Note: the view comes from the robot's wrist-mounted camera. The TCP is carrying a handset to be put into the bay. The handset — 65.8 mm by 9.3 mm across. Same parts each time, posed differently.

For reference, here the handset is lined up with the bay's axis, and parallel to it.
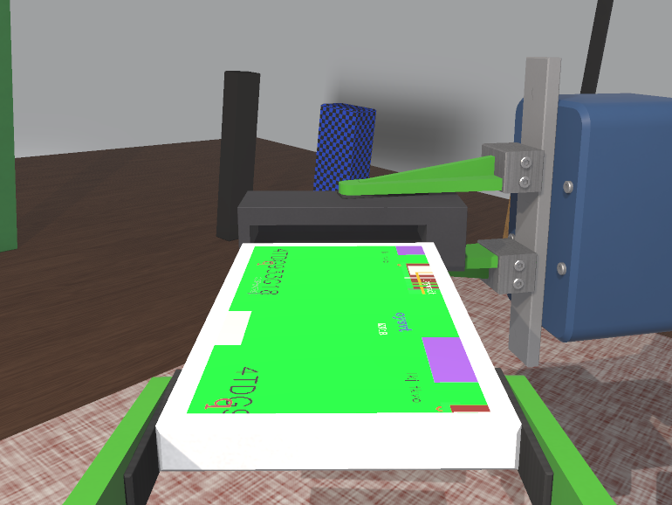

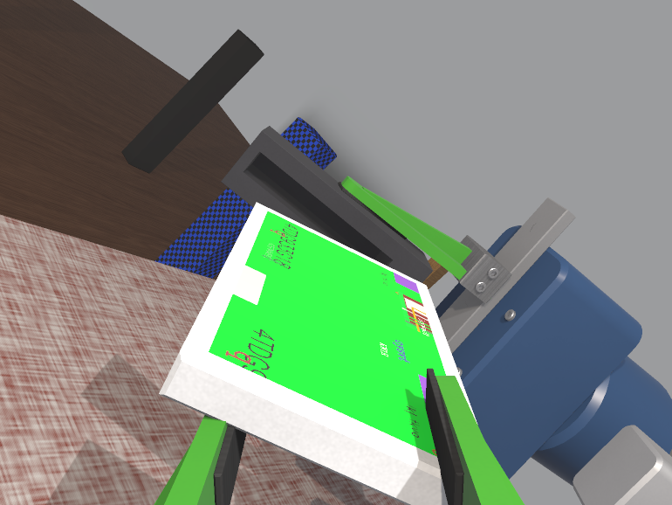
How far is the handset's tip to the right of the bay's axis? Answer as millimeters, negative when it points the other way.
6.7

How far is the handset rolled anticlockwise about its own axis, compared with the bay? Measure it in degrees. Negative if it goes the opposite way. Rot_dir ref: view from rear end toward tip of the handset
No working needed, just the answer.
13

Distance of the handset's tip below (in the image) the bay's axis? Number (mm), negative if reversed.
7.9

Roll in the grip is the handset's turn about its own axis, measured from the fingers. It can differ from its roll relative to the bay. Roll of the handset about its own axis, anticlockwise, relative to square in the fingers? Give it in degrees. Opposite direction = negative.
-27
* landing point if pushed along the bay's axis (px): [336, 236]

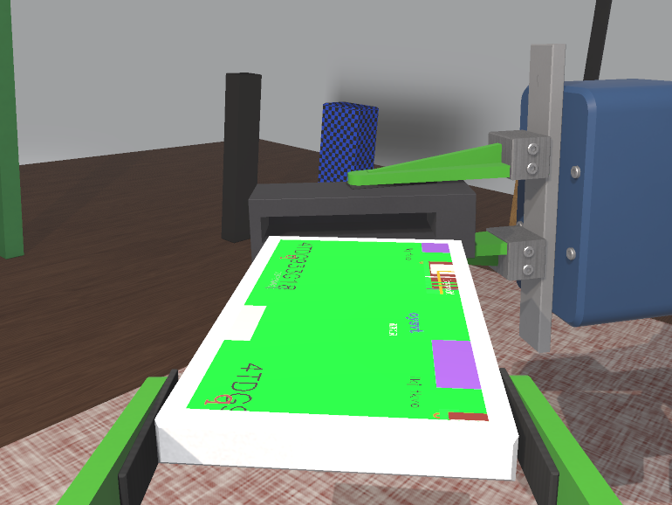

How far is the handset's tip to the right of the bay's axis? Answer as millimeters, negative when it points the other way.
4.8

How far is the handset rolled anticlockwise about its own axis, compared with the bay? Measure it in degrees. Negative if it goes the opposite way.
-1

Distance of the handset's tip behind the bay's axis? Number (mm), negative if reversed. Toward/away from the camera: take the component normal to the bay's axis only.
1.8

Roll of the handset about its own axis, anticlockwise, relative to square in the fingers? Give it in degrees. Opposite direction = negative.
0
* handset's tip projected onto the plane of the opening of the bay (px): [361, 230]

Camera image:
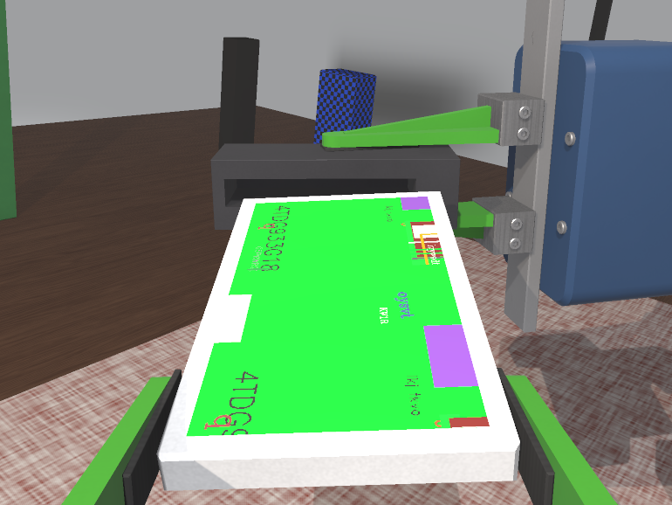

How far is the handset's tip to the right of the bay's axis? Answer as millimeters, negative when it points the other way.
7.7

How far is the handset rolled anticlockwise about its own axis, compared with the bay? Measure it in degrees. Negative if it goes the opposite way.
3

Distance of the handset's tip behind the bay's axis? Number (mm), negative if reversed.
2.1

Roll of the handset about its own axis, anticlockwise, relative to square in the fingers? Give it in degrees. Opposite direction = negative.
3
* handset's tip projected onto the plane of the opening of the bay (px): [341, 199]
